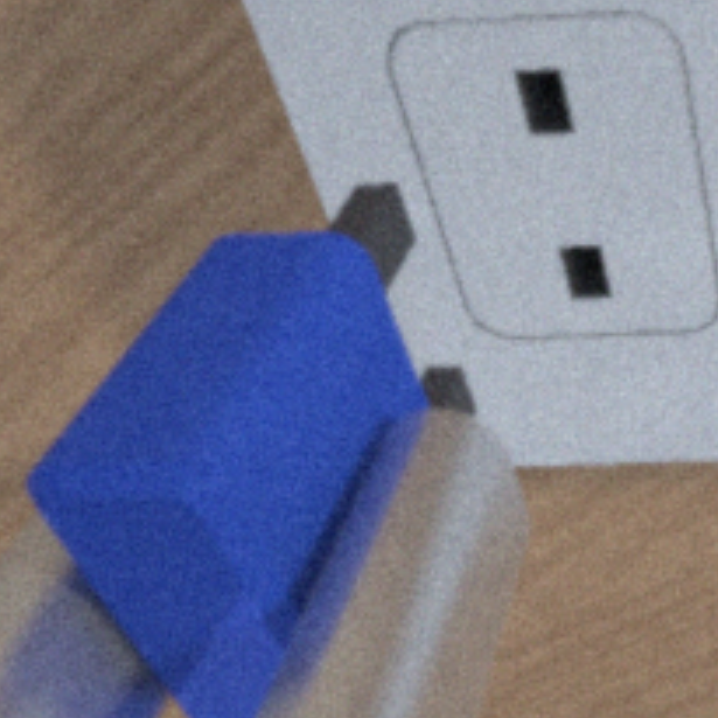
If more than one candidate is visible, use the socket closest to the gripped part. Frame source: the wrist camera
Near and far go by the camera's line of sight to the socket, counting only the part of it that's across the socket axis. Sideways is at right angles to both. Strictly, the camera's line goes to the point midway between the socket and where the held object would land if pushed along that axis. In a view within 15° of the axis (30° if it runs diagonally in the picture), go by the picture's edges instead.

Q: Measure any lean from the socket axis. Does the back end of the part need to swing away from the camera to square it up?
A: No
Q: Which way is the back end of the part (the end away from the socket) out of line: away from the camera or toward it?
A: Away from the camera
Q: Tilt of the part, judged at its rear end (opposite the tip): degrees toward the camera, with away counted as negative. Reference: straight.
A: -2.2°
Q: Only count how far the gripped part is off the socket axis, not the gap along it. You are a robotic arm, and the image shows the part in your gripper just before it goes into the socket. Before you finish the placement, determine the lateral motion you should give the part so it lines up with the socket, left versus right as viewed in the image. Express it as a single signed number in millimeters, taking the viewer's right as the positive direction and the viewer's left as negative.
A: +8.9 mm
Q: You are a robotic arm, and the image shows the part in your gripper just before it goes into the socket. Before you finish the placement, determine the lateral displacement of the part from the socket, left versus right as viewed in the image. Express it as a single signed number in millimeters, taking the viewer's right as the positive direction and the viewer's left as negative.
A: -8.9 mm
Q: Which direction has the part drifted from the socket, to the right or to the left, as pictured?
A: It has drifted to the left.
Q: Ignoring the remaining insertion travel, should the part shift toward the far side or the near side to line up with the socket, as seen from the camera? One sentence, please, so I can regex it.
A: It should shift toward the near side.
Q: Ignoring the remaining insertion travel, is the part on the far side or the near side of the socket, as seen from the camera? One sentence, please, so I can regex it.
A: It is on the far side.
